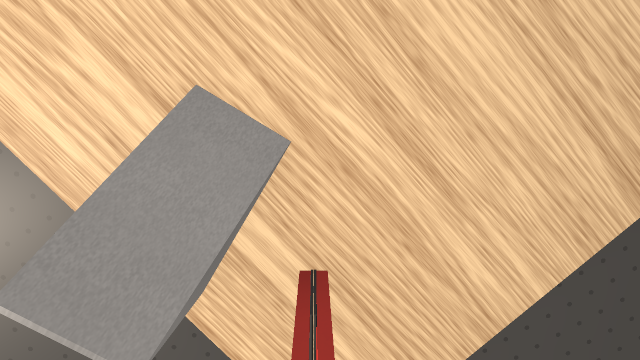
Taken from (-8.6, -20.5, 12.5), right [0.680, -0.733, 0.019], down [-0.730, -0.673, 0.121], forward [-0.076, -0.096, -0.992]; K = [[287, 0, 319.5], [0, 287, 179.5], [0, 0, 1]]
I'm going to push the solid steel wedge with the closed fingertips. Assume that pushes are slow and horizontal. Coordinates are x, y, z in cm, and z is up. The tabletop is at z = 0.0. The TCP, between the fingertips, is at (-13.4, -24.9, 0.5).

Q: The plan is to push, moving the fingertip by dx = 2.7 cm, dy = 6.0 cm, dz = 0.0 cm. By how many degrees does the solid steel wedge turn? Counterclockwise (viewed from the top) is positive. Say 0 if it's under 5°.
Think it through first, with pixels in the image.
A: The push goes from (313, 292) to (251, 155).
In the image, it goes mostly up.
The center of mass is at (168, 227). Projected to the push's height, it's at (182, 219).
The push's line passes right of the center of mass.
Pushing up, right of the center of mass, turns it counterclockwise.
Answer: 22

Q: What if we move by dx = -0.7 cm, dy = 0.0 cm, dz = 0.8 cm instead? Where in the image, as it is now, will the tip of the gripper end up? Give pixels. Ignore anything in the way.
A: (302, 313)

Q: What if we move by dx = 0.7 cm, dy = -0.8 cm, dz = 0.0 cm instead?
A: (336, 293)

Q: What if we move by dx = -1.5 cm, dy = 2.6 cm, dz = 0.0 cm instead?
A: (245, 279)
